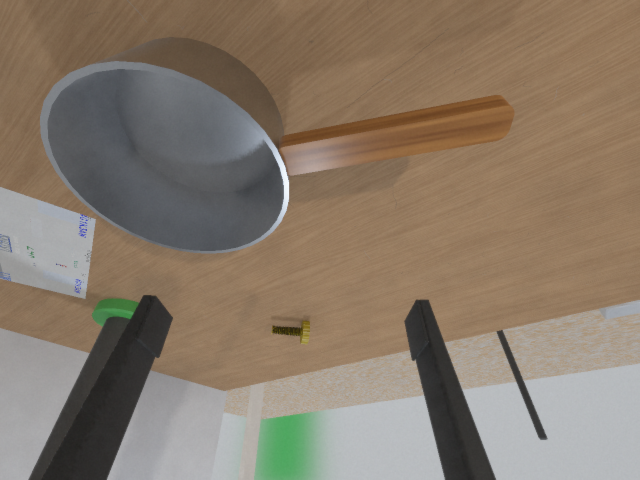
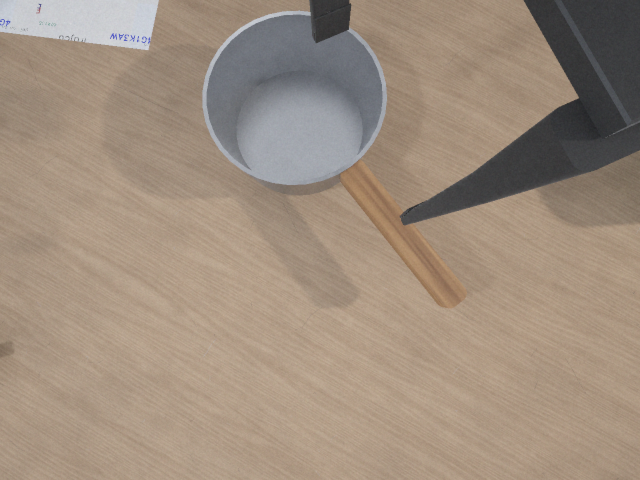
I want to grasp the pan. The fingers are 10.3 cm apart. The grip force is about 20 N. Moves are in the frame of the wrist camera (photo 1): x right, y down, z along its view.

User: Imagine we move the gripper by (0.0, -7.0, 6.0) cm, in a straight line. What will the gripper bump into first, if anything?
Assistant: Nothing

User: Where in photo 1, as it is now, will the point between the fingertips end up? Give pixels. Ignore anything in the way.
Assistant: (298, 174)

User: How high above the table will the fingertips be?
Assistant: 7.7 cm
